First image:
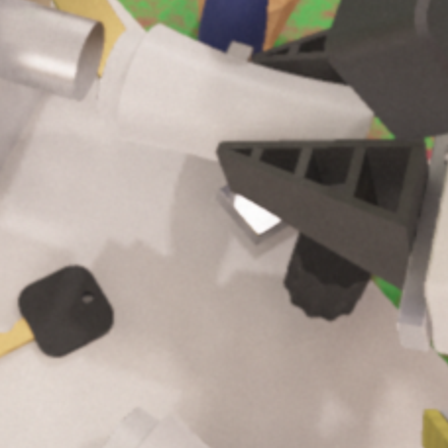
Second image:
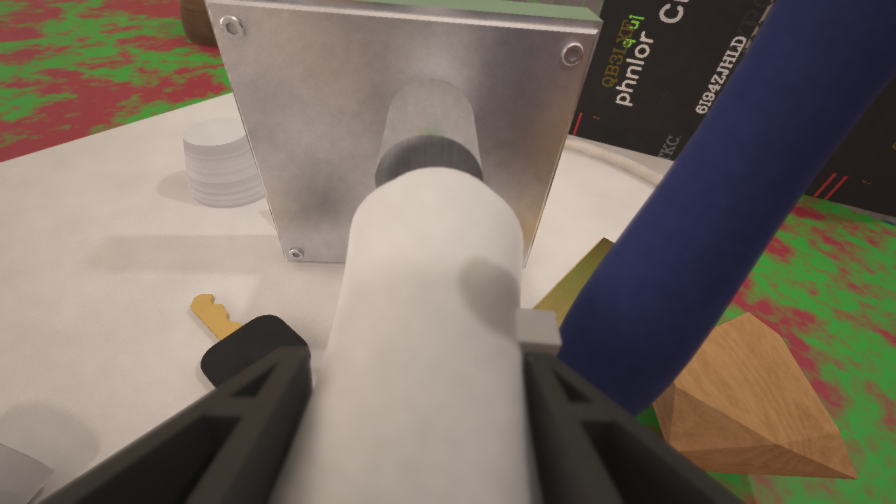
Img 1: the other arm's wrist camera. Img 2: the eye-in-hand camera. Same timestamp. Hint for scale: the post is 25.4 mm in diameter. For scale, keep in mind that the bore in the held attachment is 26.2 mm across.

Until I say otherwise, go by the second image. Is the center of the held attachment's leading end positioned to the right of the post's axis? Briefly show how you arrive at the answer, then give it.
Leading end at (438,224), post at (429,184)
Gap along the axis ≈ 8.1 mm
Pushed straight on, it lands at (438,203)
Its miss has a component of 9.8 px to the right
Scale that way ≈ 4.17 px/mm
Offset = 9.8 / 4.17 = 2.4 mm
Final answer: Yes

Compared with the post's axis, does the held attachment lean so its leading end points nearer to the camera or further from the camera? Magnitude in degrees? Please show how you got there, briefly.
If it were straight, the held attachment would be seen about 40° from end-on
It's seen about 38° from end-on
Its rear end leans 40 - 38 = 2° nearer to the camera, so its leading end points further from the camera
Final answer: Further, 2°

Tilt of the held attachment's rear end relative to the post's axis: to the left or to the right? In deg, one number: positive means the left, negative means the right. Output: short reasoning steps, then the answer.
Leading end at (438,224)
50 mm back along its center line: (415,456)
If it were straight, that would be at (439,462)
The difference has a component of 23.8 px to the left
At about 7.48 px/mm, that's 23.8 / 7.48 = 3.2 mm
Its rear end leans asin(3.2 / 50) = 4° that way, so its leading end points to the right
Final answer: 4

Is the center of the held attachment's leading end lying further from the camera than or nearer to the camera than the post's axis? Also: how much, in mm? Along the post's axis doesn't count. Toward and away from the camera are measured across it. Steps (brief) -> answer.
The second image: leading end at (438,224), post at (429,184)
The first image: leading end at (117,74), post at (89,61)
Let g be the gap along the axis, d the offset away from the second image's camera, and s the offset to the right in the second image
s ≈ 2.3 mm
In the second image it looks 8.9 mm out along the axis: 0.56 g + 0.83 d - 0.02 s = 8.9
In the first image it looks 9.3 mm out along the axis: 0.96 g + 0.21 d + 0.16 s = 9.3
Solving: g = 8.1 mm, d = 5.3 mm
Final answer: Further, 5.3 mm

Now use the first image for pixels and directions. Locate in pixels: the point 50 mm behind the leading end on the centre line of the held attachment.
(274,125)

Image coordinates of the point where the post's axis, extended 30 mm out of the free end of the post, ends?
(184,89)

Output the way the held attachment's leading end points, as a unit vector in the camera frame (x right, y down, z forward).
[-0.91, -0.32, 0.28]

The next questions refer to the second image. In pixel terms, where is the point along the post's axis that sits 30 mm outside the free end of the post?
(426,280)

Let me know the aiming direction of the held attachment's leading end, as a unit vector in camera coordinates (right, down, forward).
[0.04, -0.67, 0.74]

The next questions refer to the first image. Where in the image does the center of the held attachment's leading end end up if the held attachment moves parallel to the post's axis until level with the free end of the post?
(93,67)
